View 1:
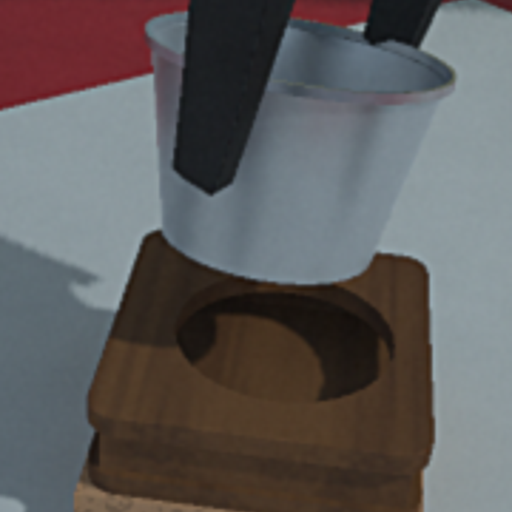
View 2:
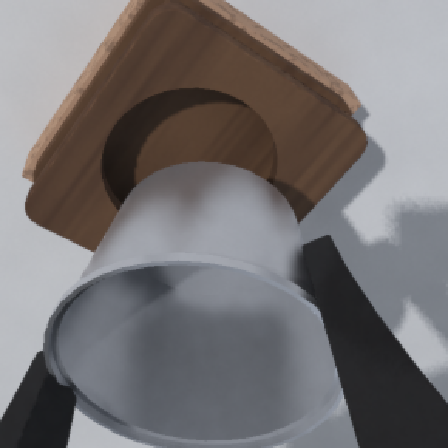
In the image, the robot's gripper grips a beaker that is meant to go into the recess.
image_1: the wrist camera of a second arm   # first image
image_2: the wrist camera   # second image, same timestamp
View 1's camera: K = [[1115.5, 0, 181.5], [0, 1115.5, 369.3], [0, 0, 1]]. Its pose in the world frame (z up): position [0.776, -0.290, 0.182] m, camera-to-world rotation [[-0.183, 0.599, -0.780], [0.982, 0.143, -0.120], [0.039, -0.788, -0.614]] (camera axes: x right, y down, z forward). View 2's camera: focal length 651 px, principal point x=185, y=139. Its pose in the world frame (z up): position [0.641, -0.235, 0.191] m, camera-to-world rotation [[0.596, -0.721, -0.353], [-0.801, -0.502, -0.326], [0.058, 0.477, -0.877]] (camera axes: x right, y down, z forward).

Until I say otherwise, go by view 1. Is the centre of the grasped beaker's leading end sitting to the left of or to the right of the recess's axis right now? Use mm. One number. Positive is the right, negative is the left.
-6.2

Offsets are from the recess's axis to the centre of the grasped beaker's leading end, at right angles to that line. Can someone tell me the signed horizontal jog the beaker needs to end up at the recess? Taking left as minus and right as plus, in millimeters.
+6.2 mm

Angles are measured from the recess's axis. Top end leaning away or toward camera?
away

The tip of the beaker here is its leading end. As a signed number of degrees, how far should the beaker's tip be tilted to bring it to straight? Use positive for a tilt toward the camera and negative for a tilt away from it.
-10°

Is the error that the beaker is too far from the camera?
Yes

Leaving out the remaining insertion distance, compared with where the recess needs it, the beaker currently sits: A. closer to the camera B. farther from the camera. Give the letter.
B

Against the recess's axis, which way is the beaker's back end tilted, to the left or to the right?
Right

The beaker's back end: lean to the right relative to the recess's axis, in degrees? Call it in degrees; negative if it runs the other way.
4
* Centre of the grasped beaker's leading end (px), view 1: x=266, y=239
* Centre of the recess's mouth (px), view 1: x=284, y=333
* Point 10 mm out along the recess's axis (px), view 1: x=288, y=296
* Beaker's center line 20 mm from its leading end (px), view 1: x=282, y=149
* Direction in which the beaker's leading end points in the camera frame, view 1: [-0.13, 0.87, 0.47]
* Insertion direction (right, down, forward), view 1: [-0.04, 0.79, 0.61]
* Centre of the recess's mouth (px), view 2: x=189, y=168
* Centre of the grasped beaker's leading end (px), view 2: x=207, y=233
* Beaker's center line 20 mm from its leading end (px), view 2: x=201, y=293
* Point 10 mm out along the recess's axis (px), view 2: x=192, y=187
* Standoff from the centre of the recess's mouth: 21.6 mm
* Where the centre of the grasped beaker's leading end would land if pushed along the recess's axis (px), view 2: x=200, y=187
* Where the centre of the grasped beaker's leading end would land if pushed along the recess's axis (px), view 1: x=258, y=321

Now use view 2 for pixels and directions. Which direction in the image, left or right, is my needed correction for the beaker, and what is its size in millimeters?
Left, 2.4 mm

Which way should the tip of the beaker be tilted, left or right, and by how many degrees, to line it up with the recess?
Left, 10 degrees
